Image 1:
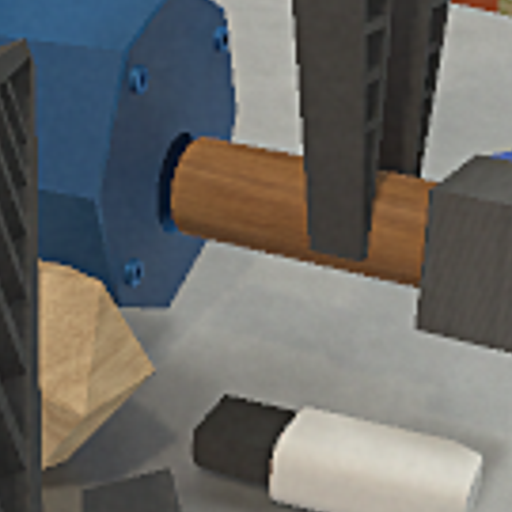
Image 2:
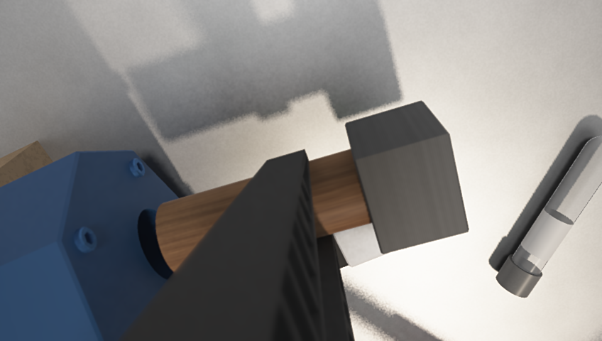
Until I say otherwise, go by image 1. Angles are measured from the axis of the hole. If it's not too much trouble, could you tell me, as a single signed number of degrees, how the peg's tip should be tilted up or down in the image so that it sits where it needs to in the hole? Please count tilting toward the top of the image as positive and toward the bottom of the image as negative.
-2°
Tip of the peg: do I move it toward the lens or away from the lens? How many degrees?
Toward the lens, 7°
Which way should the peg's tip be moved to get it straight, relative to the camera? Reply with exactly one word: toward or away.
toward
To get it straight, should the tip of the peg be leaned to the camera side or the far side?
Lean it 7° to the camera side.
